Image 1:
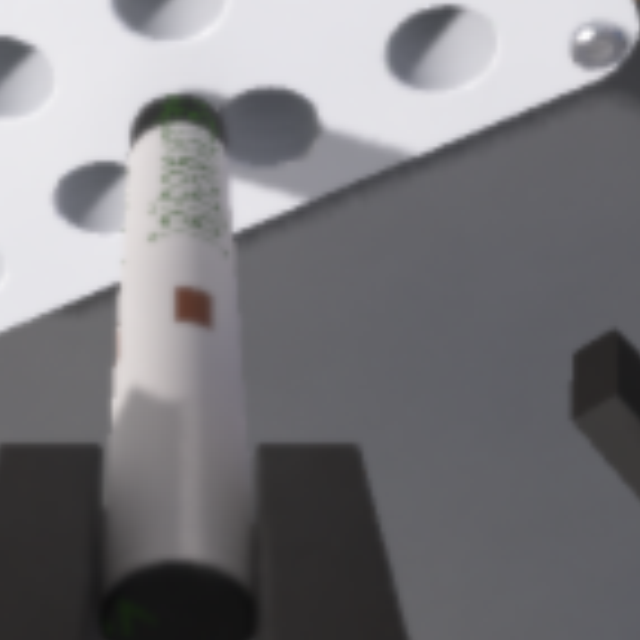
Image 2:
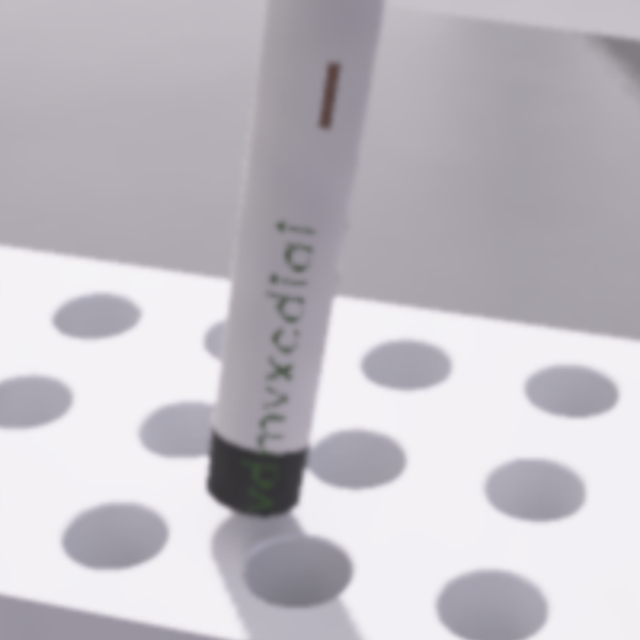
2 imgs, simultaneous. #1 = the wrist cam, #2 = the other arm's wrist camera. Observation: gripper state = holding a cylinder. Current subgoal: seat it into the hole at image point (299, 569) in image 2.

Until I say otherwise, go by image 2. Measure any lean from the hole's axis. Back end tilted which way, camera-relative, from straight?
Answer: Away from the camera.
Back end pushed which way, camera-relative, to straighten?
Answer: Toward the camera.
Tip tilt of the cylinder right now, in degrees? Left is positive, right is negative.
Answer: +11.8°
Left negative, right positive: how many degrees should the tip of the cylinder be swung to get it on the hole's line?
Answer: 11.8°
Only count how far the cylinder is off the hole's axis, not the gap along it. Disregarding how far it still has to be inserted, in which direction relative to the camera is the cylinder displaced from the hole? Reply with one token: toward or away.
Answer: away
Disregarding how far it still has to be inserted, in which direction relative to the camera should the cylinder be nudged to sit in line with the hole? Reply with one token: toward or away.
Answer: toward
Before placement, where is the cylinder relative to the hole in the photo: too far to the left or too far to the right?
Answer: It's too far to the left.
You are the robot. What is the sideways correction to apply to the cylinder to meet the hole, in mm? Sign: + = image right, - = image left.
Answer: +4.8 mm
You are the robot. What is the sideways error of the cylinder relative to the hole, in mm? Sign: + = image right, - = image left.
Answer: -4.8 mm
